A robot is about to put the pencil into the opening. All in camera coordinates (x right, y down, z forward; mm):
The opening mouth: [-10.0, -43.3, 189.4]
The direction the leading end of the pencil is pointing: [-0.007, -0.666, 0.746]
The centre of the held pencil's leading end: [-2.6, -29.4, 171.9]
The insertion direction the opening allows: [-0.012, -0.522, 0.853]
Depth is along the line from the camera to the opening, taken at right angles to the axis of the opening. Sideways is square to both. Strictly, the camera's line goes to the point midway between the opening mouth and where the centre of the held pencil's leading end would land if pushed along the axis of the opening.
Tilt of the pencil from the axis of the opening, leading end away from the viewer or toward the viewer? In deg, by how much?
toward, 10.3°

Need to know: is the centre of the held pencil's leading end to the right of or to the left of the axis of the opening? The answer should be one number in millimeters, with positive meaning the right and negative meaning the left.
+7

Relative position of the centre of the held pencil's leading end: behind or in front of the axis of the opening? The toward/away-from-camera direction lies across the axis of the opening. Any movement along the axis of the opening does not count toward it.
behind
